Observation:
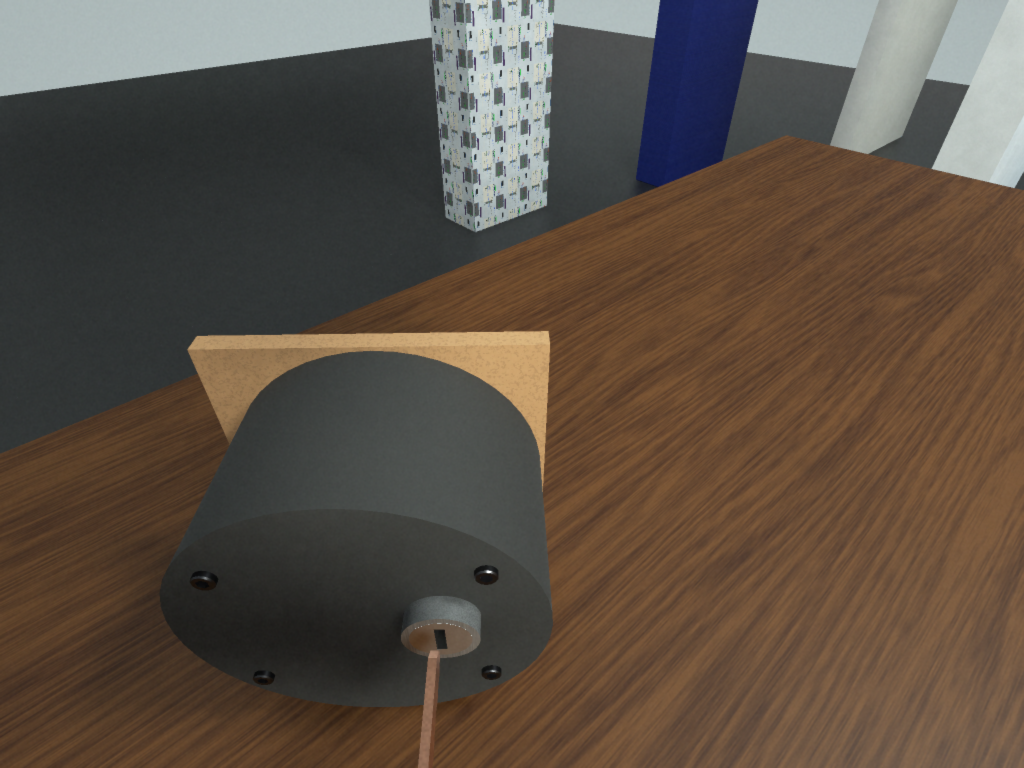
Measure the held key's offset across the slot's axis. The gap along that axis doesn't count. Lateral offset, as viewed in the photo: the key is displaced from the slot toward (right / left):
Left
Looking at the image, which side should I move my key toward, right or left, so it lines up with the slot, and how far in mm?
Right, 1.0 mm
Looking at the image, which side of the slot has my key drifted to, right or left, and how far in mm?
Left, 1.0 mm
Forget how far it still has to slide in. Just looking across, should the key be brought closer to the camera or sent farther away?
farther away
